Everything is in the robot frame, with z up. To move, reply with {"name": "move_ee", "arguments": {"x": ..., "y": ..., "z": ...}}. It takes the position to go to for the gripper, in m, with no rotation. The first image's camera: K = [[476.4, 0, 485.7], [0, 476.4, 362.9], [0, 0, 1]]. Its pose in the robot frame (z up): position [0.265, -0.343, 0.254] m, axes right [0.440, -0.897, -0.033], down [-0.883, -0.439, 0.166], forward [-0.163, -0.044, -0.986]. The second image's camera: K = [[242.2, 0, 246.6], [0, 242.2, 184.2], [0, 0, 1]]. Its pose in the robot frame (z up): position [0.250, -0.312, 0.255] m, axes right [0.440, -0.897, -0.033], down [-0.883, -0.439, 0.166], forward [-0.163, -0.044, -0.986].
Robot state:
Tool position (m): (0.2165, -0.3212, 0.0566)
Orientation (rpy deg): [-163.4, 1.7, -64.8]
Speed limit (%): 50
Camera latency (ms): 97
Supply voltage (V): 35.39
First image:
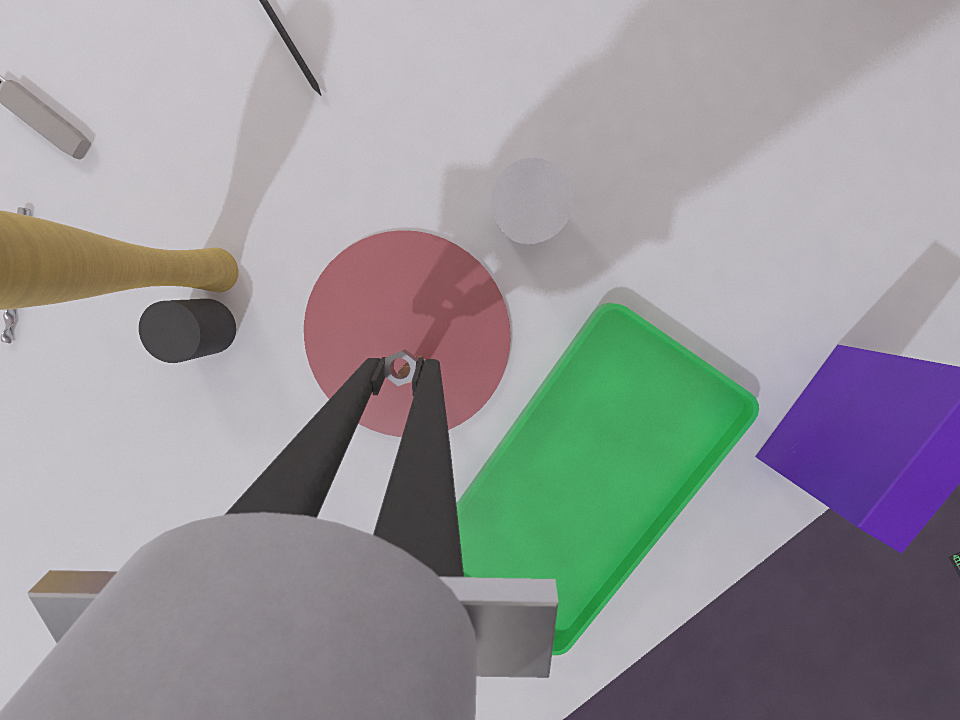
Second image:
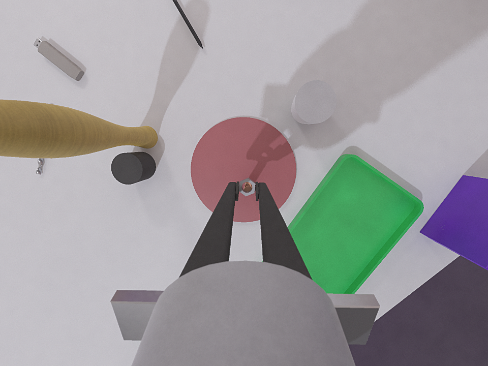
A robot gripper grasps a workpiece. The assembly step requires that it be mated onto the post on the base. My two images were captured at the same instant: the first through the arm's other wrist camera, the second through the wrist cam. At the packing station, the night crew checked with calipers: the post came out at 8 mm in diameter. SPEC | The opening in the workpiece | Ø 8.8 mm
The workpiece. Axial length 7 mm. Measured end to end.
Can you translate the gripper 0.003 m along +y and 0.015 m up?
{"name": "move_ee", "arguments": {"x": 0.2165, "y": -0.3182, "z": 0.0716}}
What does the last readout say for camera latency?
97 ms
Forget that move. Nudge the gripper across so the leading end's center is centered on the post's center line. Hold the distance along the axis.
{"name": "move_ee", "arguments": {"x": 0.2130, "y": -0.3235, "z": 0.0566}}
